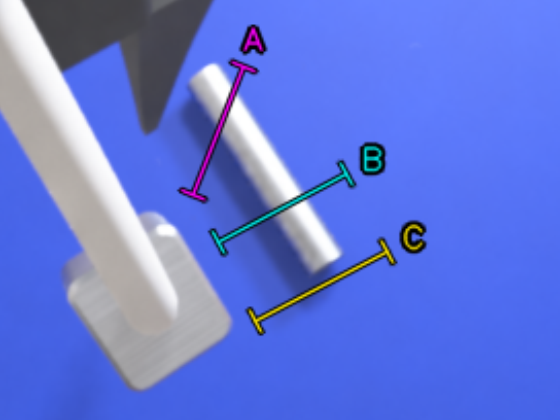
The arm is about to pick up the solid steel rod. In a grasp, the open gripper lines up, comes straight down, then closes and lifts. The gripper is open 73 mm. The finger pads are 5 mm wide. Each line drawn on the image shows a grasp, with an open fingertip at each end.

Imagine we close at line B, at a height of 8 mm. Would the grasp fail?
No
